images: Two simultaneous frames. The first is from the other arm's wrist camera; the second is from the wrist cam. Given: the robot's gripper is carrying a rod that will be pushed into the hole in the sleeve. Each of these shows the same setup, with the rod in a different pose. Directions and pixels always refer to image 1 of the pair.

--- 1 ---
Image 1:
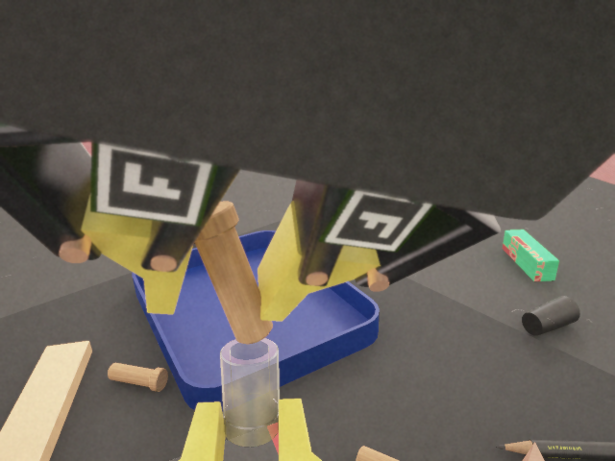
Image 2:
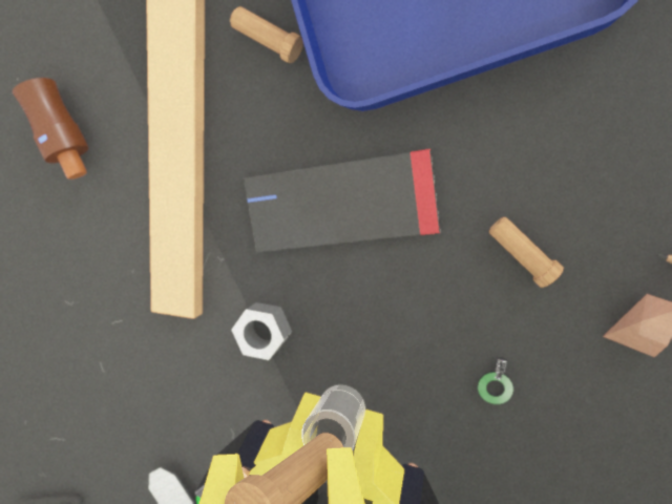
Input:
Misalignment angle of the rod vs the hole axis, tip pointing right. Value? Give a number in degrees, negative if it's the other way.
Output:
18
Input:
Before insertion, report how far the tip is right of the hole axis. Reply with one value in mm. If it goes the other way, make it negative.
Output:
1.8
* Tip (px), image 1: (255, 334)
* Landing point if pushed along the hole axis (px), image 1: (256, 351)
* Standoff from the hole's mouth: 5.1 mm

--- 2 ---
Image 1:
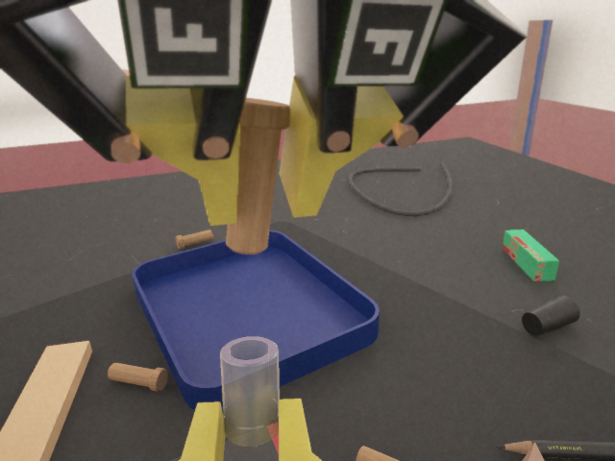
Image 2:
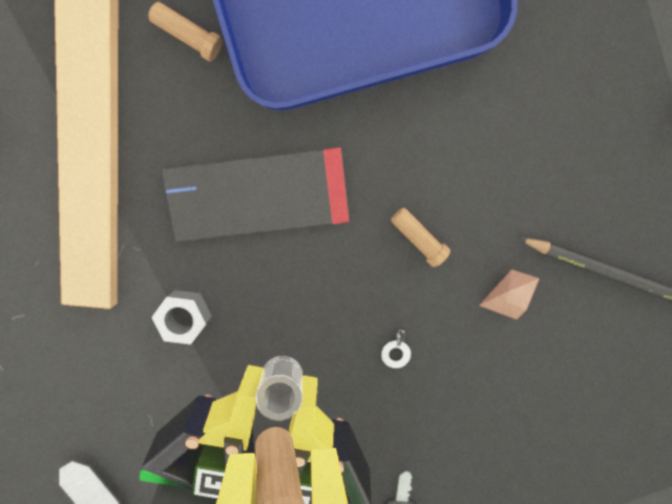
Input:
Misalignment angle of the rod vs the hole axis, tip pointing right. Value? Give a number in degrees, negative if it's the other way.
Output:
-7
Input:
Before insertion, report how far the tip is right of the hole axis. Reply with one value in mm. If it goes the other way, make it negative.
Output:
0.3
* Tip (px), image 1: (246, 247)
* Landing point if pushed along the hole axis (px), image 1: (250, 353)
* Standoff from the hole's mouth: 29.1 mm

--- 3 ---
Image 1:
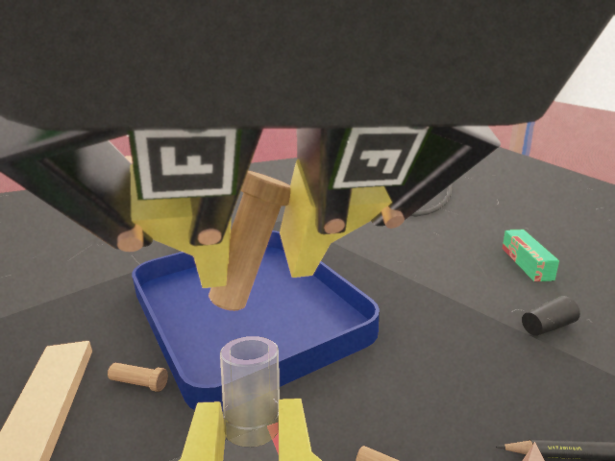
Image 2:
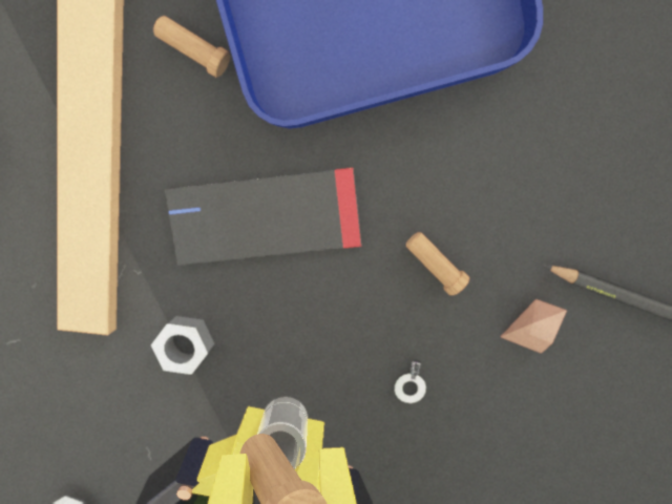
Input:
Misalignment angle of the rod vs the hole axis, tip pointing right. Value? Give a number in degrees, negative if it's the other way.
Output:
-21
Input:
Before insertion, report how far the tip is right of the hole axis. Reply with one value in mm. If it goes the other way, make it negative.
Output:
-5.6
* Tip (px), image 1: (226, 303)
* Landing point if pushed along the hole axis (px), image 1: (228, 344)
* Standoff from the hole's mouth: 12.0 mm

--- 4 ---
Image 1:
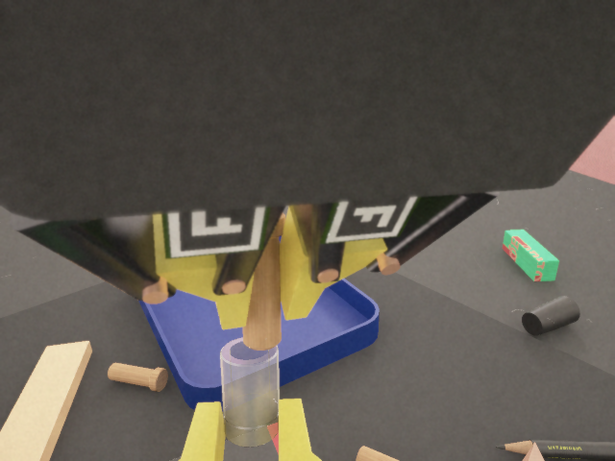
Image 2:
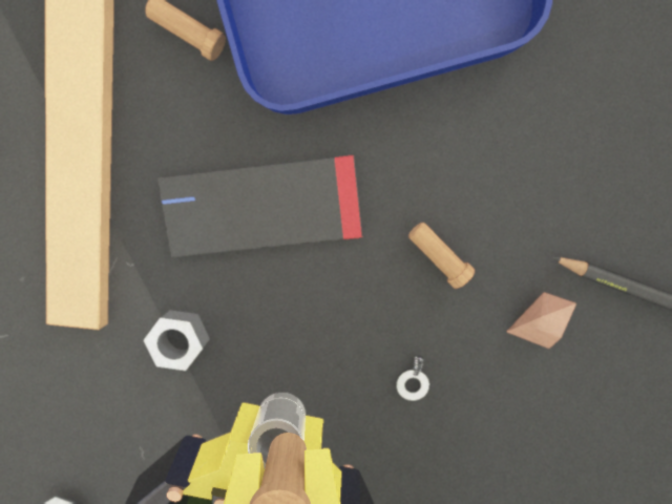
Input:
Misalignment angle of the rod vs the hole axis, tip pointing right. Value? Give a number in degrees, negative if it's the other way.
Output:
0
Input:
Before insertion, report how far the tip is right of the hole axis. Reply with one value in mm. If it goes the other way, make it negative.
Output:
3.5
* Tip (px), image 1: (262, 342)
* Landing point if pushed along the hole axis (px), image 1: (262, 348)
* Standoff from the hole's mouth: 1.6 mm

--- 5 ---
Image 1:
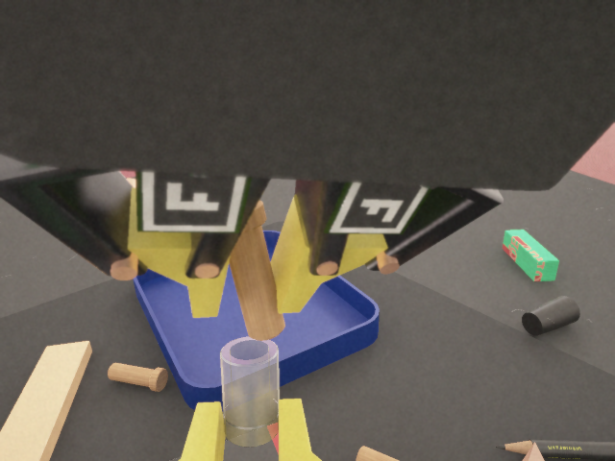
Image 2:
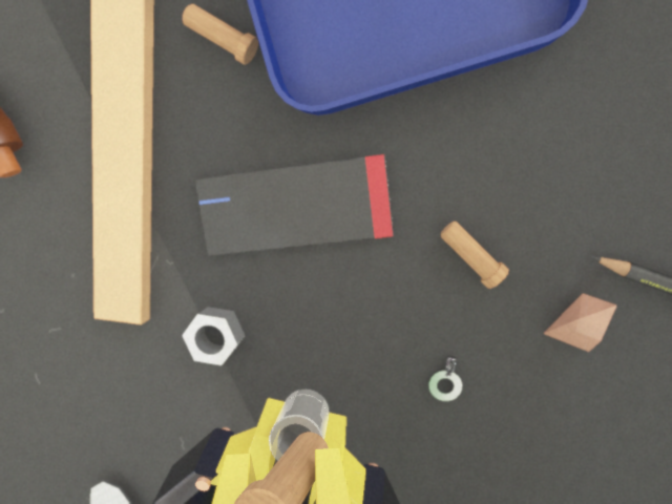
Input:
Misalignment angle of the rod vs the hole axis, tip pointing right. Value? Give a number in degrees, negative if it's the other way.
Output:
11
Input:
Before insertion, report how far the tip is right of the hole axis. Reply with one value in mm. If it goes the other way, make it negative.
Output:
5.0
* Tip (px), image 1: (267, 331)
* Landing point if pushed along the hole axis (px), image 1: (267, 346)
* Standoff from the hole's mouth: 4.4 mm

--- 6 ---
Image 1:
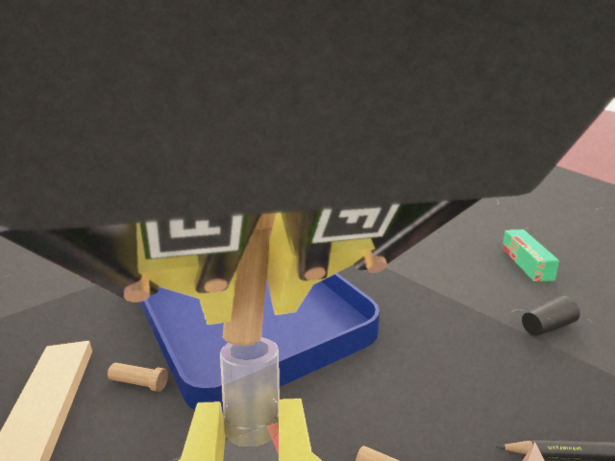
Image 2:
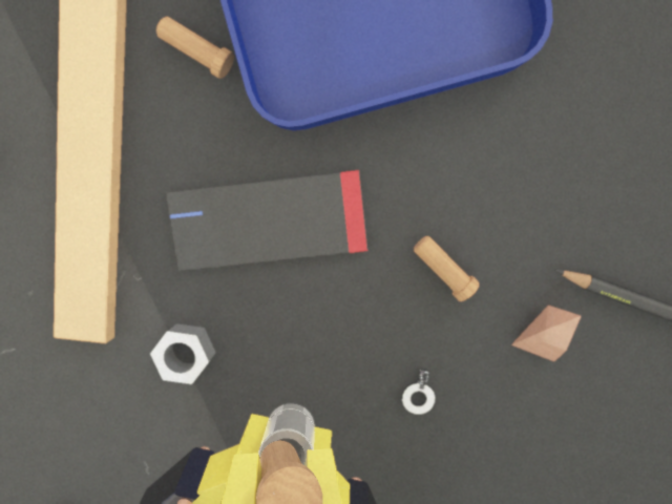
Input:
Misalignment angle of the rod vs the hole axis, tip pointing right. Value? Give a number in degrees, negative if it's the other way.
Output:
-7
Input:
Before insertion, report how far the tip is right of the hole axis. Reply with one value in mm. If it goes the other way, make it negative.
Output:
-1.9
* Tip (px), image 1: (241, 340)
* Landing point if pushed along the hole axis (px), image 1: (242, 349)
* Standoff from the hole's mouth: 2.7 mm
